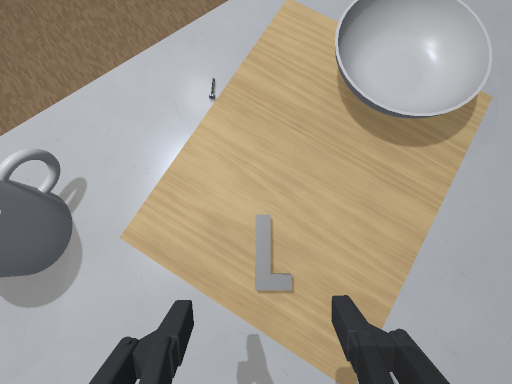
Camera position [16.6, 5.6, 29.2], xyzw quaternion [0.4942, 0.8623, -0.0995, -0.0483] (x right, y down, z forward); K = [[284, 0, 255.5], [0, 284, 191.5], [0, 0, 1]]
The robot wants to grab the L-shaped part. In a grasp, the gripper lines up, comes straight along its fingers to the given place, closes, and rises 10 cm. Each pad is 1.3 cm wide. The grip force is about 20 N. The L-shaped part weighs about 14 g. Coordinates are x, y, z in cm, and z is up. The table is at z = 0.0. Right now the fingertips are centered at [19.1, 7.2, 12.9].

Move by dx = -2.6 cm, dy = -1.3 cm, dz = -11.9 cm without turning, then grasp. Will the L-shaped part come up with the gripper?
Yes
